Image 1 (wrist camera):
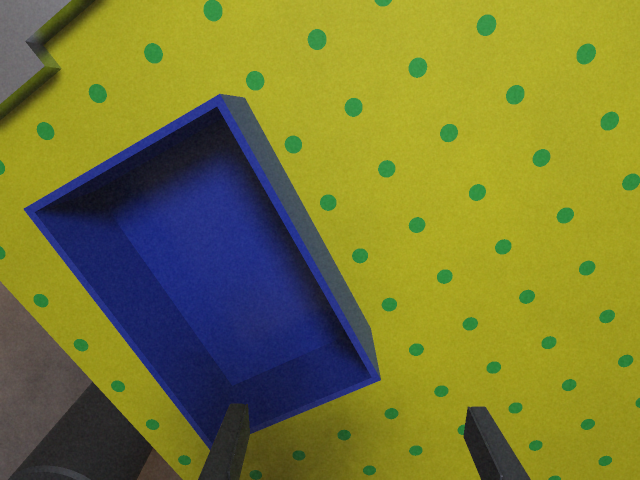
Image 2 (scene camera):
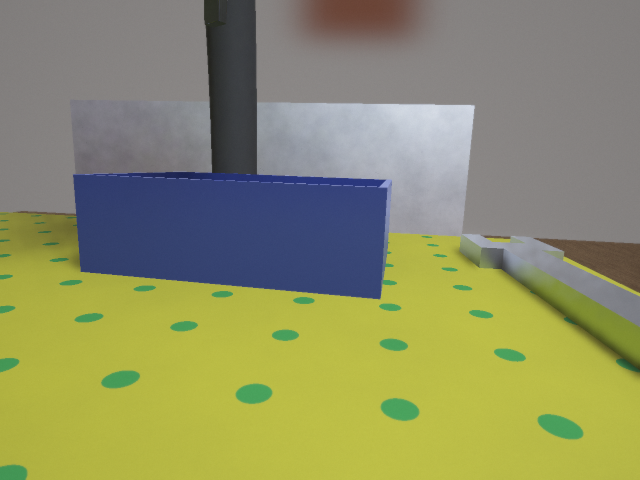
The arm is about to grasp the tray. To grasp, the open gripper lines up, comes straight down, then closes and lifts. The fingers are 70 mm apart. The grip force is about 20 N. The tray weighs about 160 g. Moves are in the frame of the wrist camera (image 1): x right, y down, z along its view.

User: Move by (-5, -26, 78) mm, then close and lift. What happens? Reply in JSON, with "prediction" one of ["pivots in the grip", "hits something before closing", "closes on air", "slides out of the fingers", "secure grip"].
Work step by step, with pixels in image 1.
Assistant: Open fingertips: (266, 301) and (399, 302)
Their height above the table: 58 mm
Way in: clear.
Between the pads: nothing. They close 2 mm short of it.
Answer: {"prediction": "closes on air"}
